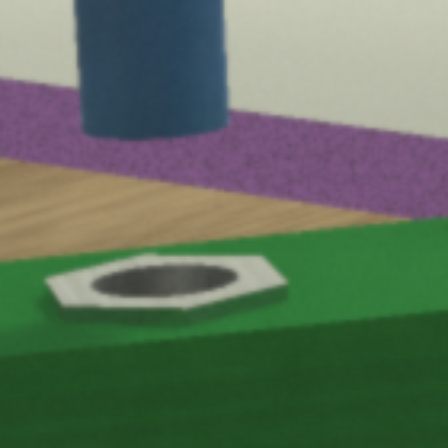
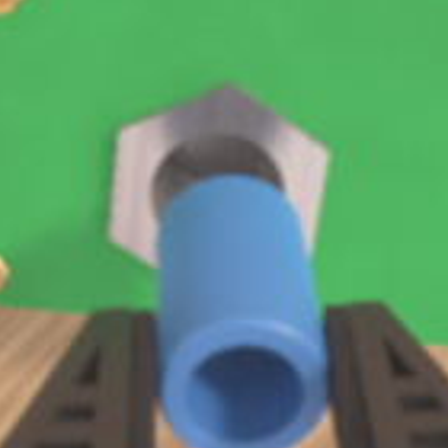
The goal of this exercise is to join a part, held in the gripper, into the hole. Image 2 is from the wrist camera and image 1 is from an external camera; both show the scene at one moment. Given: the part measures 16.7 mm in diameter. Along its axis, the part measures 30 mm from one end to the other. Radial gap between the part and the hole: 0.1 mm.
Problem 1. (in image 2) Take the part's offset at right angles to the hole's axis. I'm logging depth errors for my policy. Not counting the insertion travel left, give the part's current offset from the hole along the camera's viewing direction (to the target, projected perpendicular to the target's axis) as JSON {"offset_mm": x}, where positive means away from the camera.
{"offset_mm": -3}
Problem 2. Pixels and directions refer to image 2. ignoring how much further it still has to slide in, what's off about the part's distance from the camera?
it's too close
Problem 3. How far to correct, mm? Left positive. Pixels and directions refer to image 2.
1 mm
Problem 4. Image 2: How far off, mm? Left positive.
-1 mm
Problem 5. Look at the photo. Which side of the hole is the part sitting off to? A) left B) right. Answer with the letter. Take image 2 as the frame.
B
